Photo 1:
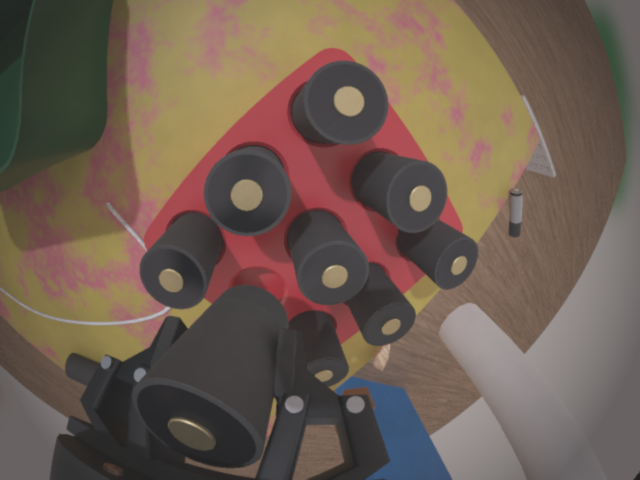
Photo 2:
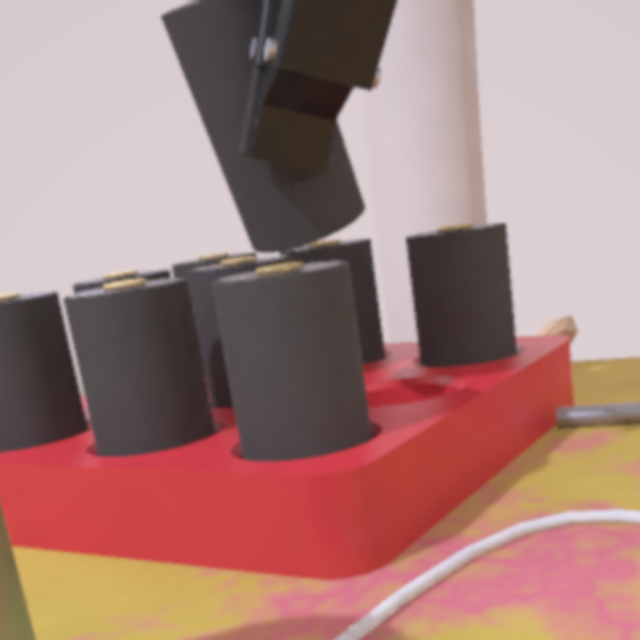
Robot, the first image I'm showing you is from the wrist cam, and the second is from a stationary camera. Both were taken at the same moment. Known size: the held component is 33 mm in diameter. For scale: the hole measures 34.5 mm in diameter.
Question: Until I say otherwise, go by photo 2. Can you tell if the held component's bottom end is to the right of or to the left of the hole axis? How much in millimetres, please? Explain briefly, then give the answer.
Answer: Tip at [308, 227], hole at [399, 390]
Gap along the axis ≈ 49.7 mm
Pushed straight in, it lands at [334, 404]
Its miss has a component of 66.0 px to the left
Scale that way ≈ 3.43 px/mm
Offset = 66.0 / 3.43 = 19.2 mm
Final answer: left, 19.2 mm
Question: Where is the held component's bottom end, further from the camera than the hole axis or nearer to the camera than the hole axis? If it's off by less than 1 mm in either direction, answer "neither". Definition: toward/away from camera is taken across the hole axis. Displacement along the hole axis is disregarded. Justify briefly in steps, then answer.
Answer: Photo 2: tip at [308, 227], hole at [399, 390]
Photo 1: tip at [250, 320], hole at [258, 292]
Let g be the gap along the axis, d the offset away from photo 2's camera, and s the offset to the right in photo 2
s ≈ -19.3 mm
In photo 2 it looks 47.3 mm out along the axis: 0.98 g + 0.2 d + 0.01 s = 47.3
In photo 1 it looks -3.2 mm across the axis (right is positive): 0.99 d - 0.16 s = -3.2
Solving: g = 49.8 mm, d = -6.4 mm
Final answer: nearer
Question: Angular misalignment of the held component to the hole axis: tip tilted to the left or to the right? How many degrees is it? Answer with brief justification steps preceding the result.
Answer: Tip at [308, 227]
50 mm back along its center line: [240, 37]
If it were straight, that would be at [279, 29]
The difference has a component of 37.6 px to the left
At about 3.95 px/mm, that's 37.6 / 3.95 = 9.5 mm
Its back end leans asin(9.5 / 50) = 11° that way, so its tip points to the right
Final answer: right, 11°
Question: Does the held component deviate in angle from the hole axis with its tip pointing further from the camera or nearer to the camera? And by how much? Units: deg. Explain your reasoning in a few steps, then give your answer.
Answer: If it were straight, the held component would be seen about 89° from end-on
It's seen about 75° from end-on
Its back end leans 89 - 75 = 14° nearer to the camera, so its tip points further from the camera
Final answer: further, 14°
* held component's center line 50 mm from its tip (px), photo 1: [207, 402]
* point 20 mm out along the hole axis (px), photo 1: [257, 312]
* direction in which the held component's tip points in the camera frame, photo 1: [-0.01, -0.13, 0.99]
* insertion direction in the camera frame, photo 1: [-0.19, -0.37, 0.91]
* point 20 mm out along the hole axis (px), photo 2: [390, 323]
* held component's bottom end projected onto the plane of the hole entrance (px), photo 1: [253, 264]
